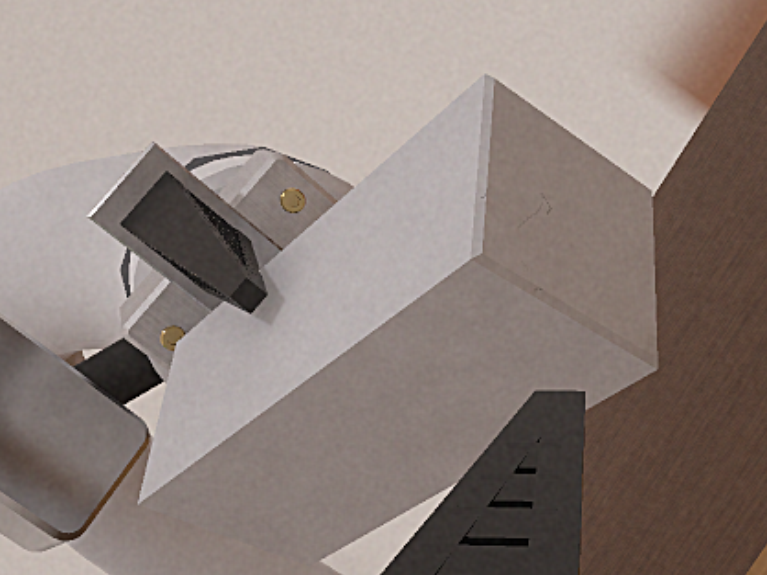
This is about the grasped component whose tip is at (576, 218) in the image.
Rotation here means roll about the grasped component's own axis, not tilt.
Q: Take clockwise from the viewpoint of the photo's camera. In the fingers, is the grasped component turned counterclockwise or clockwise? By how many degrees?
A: Counterclockwise, 15°
